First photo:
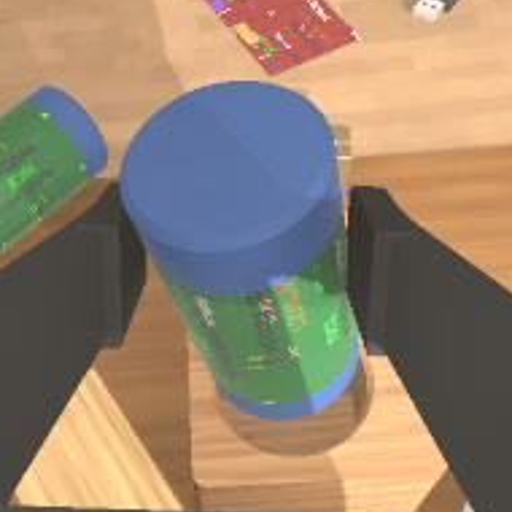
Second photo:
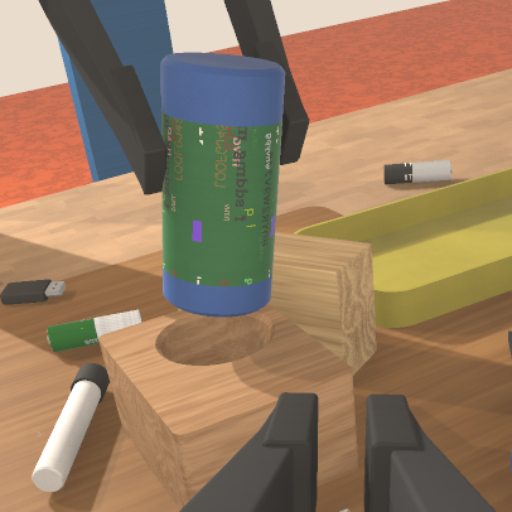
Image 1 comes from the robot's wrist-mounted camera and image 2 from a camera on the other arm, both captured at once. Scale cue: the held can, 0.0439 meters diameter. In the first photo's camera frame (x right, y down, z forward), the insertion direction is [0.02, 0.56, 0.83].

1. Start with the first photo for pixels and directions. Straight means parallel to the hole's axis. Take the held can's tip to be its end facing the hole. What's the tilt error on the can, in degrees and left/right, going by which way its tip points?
11° right
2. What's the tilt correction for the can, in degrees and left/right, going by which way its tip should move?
11° left
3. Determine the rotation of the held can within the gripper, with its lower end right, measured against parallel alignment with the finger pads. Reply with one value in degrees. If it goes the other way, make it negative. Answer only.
11
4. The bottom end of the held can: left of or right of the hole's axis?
Left
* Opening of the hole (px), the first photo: (291, 375)
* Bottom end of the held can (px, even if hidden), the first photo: (283, 350)
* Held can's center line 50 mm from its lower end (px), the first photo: (255, 258)
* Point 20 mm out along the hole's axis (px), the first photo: (295, 347)
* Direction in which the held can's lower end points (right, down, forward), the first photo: [0.21, 0.55, 0.81]
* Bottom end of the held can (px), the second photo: (217, 298)
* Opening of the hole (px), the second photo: (215, 335)
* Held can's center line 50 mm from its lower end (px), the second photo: (220, 172)
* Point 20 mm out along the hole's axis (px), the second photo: (207, 291)
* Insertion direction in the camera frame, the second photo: [0.09, 0.80, 0.59]
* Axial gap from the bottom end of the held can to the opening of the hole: 16.4 mm
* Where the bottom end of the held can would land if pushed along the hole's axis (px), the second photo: (223, 333)
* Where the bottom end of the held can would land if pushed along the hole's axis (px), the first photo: (280, 373)
